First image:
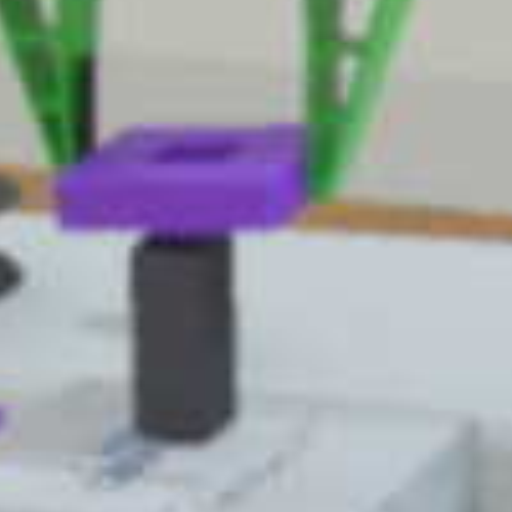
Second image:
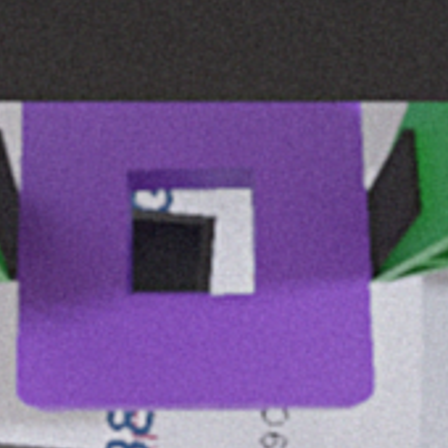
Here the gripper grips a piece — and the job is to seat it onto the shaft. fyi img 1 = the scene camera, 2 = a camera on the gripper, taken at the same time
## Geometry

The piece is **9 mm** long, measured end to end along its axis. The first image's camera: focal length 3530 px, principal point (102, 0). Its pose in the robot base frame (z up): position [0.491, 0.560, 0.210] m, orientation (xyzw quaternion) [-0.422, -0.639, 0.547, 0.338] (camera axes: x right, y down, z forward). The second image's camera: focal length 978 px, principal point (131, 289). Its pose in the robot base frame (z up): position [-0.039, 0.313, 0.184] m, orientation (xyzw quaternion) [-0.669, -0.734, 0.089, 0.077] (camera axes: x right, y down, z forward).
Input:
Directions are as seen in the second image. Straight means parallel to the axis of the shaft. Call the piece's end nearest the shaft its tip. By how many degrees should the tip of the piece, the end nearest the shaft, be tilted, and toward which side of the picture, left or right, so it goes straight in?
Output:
3.1° to the left
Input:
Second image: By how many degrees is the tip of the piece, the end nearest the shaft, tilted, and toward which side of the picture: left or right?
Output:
3.1° to the right
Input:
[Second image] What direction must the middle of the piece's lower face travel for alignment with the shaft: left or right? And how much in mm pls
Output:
4.0 mm left
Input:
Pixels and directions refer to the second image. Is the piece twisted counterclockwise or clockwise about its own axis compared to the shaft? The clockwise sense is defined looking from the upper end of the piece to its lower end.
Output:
counterclockwise
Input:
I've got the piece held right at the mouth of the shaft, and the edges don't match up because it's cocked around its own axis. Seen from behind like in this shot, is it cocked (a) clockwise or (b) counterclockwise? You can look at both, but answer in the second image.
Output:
b
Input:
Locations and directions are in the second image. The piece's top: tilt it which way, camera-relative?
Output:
Away from the camera.
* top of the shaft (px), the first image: (181, 231)
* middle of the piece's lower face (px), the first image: (201, 202)
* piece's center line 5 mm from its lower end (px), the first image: (199, 175)
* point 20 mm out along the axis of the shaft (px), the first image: (178, 122)
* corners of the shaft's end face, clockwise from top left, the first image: (142, 235), (166, 222), (220, 226), (197, 240)
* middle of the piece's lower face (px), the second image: (191, 248)
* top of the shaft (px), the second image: (159, 258)
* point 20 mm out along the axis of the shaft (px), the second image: (162, 211)
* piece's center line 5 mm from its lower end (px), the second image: (191, 238)
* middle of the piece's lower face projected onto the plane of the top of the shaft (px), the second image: (189, 260)
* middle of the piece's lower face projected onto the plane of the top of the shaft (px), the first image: (202, 232)
